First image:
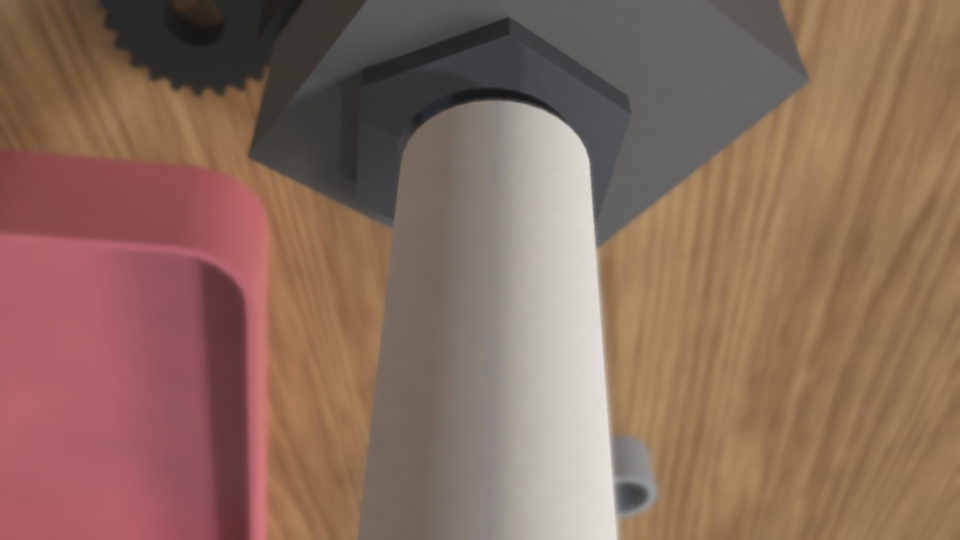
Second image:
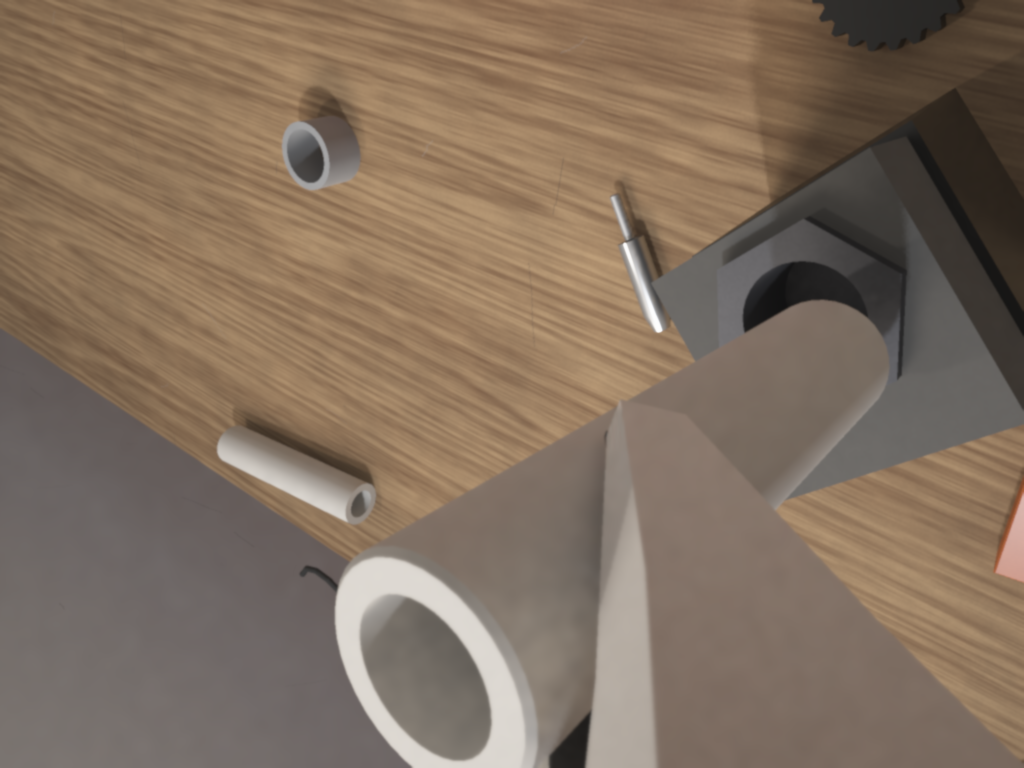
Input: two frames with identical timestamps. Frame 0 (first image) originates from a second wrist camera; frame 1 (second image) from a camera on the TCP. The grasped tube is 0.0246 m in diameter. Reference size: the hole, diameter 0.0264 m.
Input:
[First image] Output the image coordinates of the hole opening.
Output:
(487, 159)

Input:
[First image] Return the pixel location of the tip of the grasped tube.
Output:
(495, 174)

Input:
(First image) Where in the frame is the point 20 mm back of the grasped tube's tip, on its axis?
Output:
(492, 294)

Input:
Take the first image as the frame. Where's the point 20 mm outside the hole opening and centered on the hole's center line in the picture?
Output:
(488, 261)

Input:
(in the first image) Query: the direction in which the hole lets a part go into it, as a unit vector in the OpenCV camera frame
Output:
[-0.01, -0.75, 0.66]

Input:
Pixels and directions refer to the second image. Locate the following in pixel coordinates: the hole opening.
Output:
(802, 322)

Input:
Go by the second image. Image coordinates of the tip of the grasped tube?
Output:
(821, 362)

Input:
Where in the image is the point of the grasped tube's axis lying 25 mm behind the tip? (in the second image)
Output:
(775, 398)

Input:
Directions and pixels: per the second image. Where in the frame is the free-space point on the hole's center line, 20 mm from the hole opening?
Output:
(767, 348)

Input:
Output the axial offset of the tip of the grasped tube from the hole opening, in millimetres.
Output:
13

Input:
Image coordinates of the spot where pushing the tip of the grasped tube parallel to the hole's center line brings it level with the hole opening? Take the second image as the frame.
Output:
(840, 344)

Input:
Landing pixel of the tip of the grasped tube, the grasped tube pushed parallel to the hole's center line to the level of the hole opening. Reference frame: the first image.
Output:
(493, 112)

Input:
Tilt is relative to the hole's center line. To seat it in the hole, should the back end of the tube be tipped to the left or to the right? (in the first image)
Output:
right

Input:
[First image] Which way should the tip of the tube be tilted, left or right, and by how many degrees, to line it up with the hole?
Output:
Left, 1.8 degrees

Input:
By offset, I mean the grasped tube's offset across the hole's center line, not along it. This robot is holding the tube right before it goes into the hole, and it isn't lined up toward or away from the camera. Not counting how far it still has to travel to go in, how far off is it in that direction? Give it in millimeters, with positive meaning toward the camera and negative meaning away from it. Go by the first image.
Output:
+9 mm

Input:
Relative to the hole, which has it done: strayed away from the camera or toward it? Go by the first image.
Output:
toward

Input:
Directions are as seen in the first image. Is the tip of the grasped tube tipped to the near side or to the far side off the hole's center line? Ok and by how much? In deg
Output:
0.9 deg to the near side
